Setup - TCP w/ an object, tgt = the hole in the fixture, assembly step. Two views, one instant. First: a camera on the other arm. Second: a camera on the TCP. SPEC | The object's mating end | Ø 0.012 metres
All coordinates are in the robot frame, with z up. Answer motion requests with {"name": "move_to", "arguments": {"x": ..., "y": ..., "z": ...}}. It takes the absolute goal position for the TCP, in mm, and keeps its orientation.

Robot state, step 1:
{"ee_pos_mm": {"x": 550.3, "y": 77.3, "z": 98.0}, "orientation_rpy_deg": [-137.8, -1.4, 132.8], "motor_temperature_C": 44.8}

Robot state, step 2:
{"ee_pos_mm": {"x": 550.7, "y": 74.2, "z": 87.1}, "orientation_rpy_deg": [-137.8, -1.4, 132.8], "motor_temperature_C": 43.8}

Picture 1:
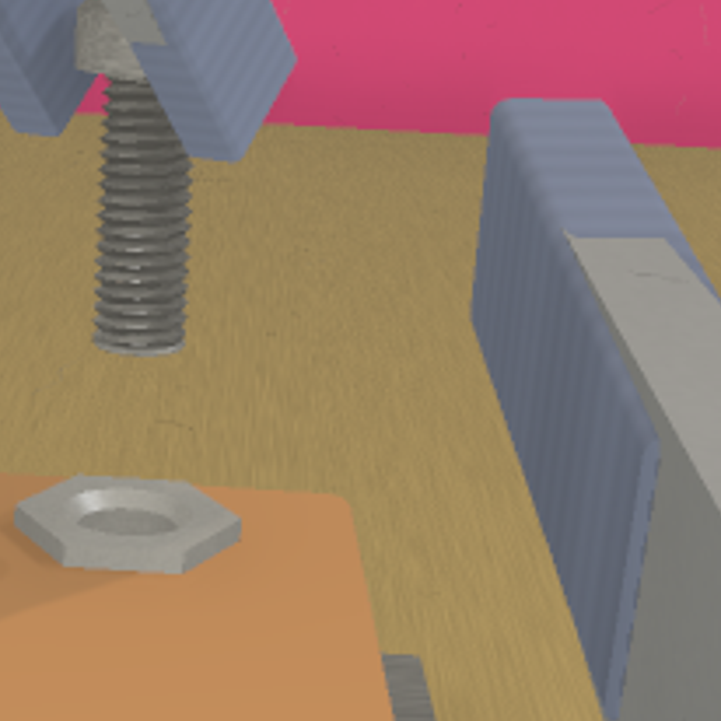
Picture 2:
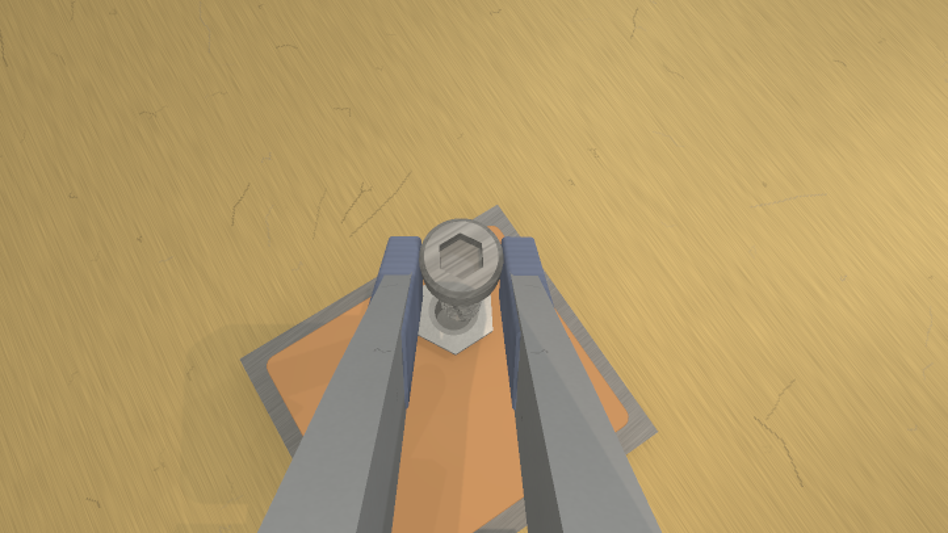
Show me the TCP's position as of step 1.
{"x": 550.3, "y": 77.3, "z": 98.0}

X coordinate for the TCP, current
550.7 mm

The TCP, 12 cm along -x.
{"name": "move_to", "arguments": {"x": 430.7, "y": 74.2, "z": 87.1}}
